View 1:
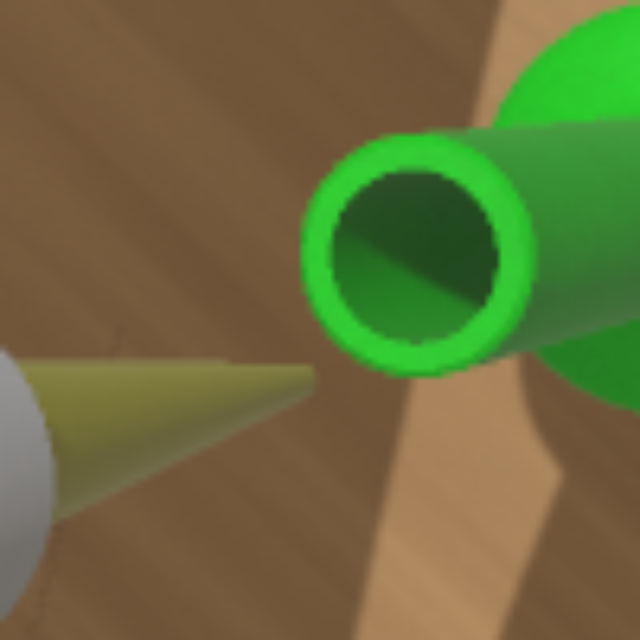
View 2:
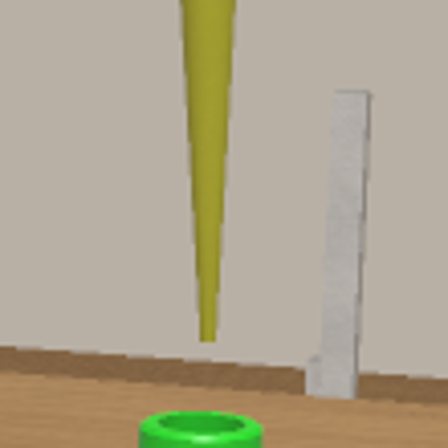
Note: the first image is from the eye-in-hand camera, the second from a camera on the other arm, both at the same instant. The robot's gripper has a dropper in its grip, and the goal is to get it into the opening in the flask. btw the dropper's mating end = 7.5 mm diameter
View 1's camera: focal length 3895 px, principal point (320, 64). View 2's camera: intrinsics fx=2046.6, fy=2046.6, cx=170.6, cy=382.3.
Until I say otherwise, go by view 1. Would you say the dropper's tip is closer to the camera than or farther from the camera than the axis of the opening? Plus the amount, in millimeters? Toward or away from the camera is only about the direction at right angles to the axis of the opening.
5 mm farther

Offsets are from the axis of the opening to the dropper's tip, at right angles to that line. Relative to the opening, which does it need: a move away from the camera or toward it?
toward

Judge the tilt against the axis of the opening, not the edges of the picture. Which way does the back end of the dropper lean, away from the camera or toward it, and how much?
Toward the camera, 3 degrees.

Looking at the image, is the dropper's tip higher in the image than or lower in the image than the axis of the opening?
lower

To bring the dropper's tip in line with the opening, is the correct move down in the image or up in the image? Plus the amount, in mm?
4 mm up

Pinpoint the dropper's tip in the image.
(300, 380)

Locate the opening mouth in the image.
(413, 256)

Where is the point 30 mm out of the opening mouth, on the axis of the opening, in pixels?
(201, 296)

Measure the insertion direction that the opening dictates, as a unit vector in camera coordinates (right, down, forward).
[0.30, 0.00, 0.95]

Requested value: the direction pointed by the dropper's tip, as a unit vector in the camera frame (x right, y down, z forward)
[0.25, 0.02, 0.97]

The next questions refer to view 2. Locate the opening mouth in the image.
(201, 423)

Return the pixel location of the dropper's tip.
(208, 341)

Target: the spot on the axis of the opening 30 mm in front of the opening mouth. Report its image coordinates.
(213, 93)

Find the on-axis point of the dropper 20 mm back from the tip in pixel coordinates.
(208, 128)

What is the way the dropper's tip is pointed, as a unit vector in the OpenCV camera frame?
[0.01, 0.97, 0.24]

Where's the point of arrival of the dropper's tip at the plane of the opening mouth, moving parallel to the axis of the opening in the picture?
(205, 409)

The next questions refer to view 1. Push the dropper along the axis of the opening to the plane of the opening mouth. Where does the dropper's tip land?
(343, 369)
